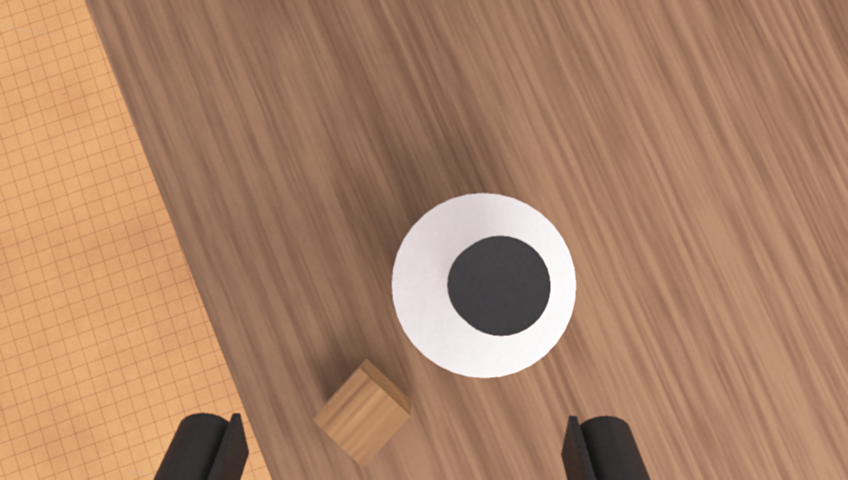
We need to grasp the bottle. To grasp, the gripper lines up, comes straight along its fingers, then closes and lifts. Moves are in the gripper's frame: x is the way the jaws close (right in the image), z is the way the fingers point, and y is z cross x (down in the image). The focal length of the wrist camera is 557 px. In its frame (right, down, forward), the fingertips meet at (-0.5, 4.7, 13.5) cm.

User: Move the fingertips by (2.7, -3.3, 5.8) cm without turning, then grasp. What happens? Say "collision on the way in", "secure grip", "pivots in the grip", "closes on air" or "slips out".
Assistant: slips out
